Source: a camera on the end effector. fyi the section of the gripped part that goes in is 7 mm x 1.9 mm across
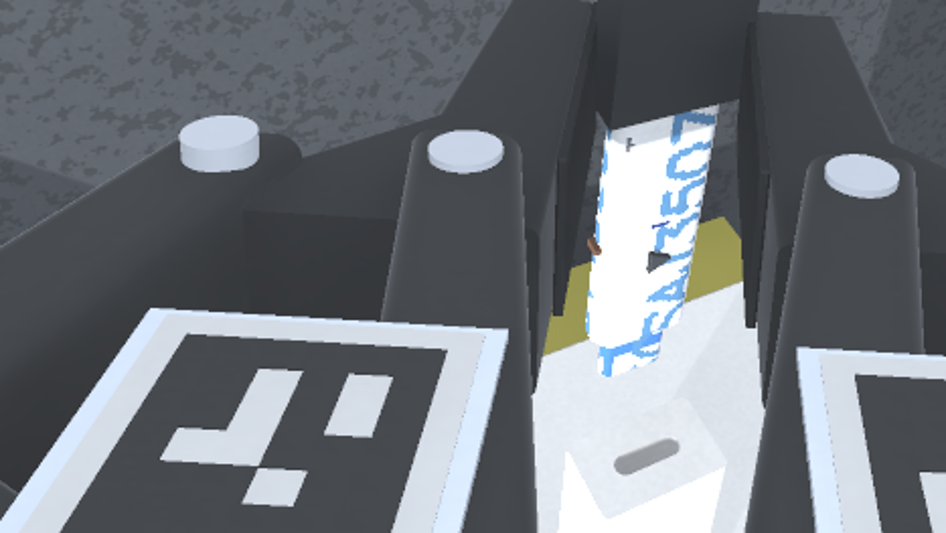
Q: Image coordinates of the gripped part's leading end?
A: (628, 362)
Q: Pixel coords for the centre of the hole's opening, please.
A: (647, 455)
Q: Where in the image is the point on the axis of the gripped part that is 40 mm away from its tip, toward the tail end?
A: (668, 74)
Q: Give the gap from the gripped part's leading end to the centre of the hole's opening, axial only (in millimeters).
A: 4 mm
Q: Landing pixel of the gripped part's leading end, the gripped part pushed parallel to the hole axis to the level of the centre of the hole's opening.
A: (624, 384)
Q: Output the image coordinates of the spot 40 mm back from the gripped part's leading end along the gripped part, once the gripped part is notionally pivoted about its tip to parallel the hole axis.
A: (668, 74)
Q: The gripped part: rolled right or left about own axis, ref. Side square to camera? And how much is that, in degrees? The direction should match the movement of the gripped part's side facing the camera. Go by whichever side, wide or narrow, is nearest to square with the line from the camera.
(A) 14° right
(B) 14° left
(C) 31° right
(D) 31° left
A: C
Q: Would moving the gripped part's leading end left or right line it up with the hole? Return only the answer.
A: Right
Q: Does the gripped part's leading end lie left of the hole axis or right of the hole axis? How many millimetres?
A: Left, 4 mm
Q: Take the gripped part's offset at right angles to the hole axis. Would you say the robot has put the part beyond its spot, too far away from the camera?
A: Yes
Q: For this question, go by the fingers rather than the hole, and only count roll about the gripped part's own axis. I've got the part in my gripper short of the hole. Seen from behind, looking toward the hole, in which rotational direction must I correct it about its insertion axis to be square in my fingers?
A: Clockwise
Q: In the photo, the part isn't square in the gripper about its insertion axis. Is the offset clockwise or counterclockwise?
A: Counterclockwise
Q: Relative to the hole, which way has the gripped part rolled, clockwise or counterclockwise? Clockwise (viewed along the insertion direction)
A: Clockwise
